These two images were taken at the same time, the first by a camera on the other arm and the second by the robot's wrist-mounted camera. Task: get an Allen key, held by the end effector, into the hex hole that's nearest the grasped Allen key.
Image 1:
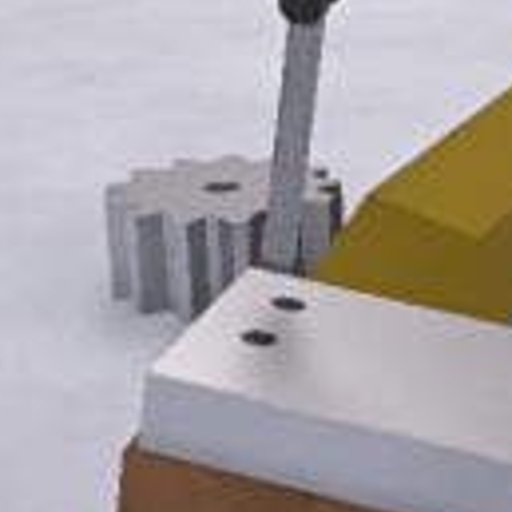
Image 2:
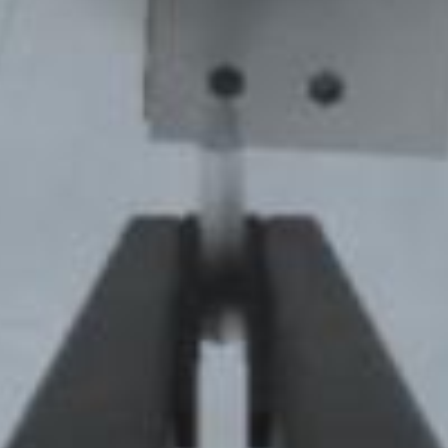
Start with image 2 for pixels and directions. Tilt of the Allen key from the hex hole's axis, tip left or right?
left

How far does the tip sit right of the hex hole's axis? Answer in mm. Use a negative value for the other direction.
0

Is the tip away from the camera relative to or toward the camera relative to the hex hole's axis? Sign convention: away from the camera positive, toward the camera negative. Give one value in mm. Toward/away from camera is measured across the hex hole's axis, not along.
2

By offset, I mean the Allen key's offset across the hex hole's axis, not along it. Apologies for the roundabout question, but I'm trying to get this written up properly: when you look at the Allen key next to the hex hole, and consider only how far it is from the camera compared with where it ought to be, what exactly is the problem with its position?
It's too far from the camera

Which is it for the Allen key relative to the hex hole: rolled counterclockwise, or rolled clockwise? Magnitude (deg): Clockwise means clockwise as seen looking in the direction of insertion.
Hard to tell from this view: somewhere between 8 degrees clockwise and 21 degrees counterclockwise. I'd look again from closer, or from another side.
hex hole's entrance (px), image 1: [288, 304]
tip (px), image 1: [278, 258]
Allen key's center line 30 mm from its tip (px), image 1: [302, 56]
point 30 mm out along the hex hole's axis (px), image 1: [315, 104]
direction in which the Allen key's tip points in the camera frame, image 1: [-0.11, 0.87, 0.49]
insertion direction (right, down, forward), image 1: [-0.12, 0.89, 0.45]
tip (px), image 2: [222, 115]
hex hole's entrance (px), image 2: [226, 82]
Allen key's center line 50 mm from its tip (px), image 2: [222, 291]
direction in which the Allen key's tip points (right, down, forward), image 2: [0.03, -0.25, 0.97]
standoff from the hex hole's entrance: 6 mm
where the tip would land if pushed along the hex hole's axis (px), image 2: [224, 98]
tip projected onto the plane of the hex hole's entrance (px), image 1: [272, 300]

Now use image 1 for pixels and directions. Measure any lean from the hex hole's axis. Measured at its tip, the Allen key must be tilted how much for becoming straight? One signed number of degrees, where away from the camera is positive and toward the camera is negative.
-2°

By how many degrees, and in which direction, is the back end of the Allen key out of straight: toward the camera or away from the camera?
2°, toward the camera
